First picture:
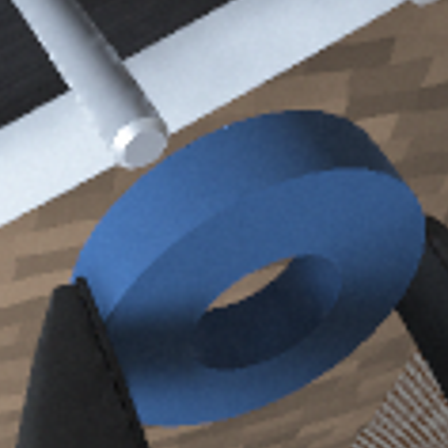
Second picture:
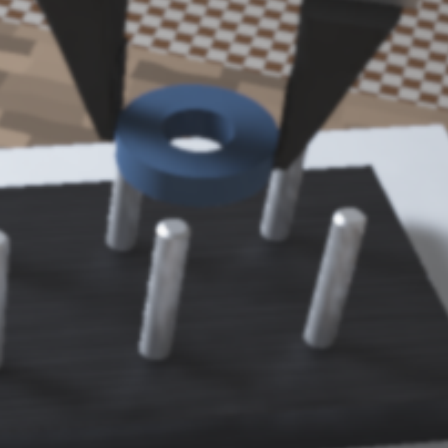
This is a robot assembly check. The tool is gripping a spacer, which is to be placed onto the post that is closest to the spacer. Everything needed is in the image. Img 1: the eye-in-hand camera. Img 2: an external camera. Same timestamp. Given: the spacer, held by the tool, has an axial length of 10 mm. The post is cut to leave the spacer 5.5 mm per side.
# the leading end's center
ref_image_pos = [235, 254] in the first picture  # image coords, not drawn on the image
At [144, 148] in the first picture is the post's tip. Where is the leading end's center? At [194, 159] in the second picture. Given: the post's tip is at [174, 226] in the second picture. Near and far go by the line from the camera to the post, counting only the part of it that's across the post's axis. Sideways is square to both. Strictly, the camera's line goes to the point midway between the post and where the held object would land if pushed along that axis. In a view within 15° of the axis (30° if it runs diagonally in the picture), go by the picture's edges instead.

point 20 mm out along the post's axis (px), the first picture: [205, 247]
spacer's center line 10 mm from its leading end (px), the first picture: [267, 316]
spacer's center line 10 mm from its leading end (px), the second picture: [197, 129]
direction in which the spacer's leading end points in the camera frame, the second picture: [0.01, 0.69, 0.73]
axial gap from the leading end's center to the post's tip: 23.5 mm
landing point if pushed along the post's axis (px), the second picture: [183, 224]
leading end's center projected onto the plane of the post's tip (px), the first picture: [160, 137]
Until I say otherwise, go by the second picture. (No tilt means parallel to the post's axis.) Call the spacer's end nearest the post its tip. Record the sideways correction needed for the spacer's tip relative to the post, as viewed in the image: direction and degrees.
Left, 2°
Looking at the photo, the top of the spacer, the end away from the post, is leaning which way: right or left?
left
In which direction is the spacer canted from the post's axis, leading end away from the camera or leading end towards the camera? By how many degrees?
0°
